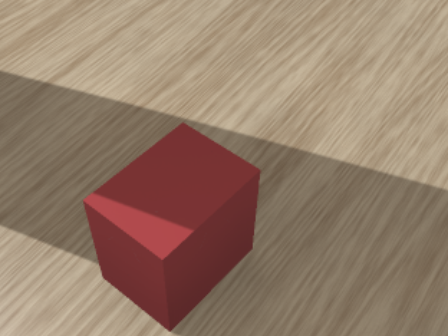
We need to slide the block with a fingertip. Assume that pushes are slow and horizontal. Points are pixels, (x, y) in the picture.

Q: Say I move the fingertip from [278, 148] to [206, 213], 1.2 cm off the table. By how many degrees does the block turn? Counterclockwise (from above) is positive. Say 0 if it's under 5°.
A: 0
